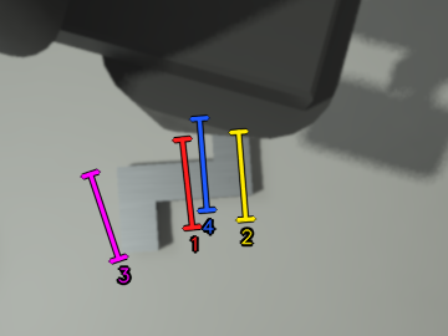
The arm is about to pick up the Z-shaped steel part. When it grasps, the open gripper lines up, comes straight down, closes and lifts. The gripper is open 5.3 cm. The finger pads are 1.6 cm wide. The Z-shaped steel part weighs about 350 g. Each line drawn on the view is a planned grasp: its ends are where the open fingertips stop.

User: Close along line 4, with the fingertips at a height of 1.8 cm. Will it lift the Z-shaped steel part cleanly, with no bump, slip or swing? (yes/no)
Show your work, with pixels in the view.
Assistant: Open fingertips: (199, 118) and (206, 210)
Way in: clear.
Between the pads: nothing. They close 0.3 cm short of it.
Answer: no
